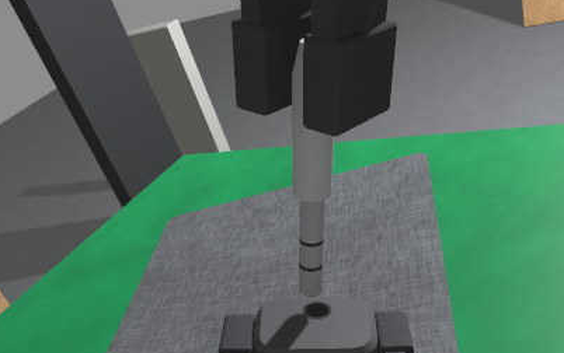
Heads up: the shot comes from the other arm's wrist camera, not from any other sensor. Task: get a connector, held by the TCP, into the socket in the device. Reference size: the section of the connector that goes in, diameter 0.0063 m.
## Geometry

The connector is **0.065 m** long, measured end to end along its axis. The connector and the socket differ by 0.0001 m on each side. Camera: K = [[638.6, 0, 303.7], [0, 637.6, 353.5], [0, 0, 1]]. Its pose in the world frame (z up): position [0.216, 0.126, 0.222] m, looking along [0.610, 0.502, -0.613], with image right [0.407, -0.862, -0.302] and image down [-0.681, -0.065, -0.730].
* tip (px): [310, 292]
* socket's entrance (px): [317, 310]
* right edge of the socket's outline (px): [328, 310]
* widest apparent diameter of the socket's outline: 23 px
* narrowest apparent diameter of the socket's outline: 14 px
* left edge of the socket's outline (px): [305, 310]
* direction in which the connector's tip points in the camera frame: [-0.01, 0.76, 0.65]
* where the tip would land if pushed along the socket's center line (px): [310, 304]
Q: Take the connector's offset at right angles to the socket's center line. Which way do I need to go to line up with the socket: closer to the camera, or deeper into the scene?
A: Closer to the camera.
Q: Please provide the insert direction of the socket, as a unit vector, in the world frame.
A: [-0.10, 0.26, -0.96]
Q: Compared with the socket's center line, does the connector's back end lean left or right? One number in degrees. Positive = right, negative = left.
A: 2
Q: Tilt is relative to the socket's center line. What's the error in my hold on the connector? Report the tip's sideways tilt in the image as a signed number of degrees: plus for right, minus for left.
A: -2°
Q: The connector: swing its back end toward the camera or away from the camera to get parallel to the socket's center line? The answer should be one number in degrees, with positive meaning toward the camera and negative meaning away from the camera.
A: 1
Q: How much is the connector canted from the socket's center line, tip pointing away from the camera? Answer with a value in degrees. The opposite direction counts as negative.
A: -1
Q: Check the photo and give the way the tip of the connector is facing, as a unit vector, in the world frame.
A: [-0.13, 0.28, -0.95]
